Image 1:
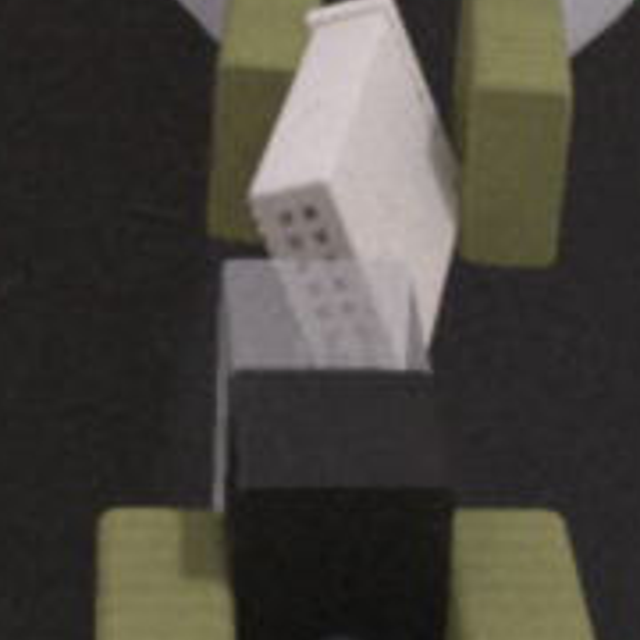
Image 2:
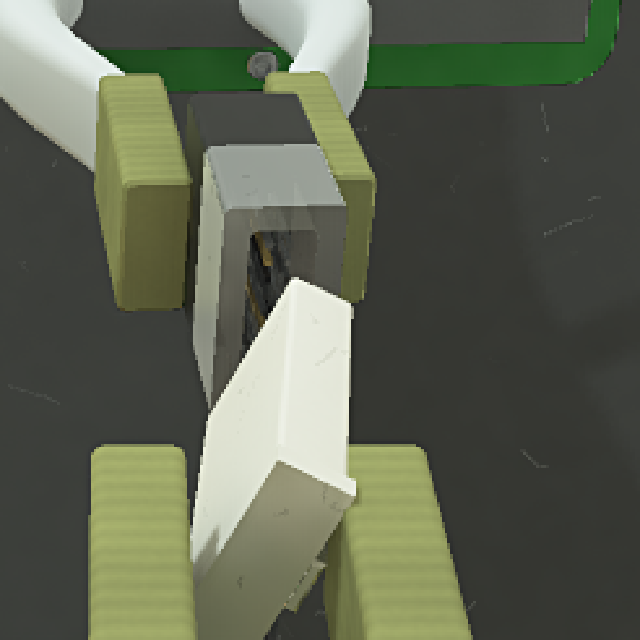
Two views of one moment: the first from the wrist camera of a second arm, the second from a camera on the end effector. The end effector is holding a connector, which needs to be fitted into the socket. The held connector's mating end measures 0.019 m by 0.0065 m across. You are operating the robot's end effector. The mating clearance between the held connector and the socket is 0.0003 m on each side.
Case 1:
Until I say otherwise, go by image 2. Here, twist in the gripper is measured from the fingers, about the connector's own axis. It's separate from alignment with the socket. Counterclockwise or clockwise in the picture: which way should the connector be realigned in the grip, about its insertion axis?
counterclockwise

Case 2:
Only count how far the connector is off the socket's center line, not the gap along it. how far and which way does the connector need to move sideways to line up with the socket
1 mm right

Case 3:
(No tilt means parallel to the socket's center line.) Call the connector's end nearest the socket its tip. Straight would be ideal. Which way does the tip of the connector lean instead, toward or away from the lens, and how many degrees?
Away from the lens, 6°

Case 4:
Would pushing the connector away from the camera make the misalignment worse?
No

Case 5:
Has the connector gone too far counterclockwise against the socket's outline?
No

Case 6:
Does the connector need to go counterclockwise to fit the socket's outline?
Yes

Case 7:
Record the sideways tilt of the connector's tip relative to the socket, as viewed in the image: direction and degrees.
Right, 13°

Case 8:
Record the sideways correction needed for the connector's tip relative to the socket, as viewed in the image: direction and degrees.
Left, 13°
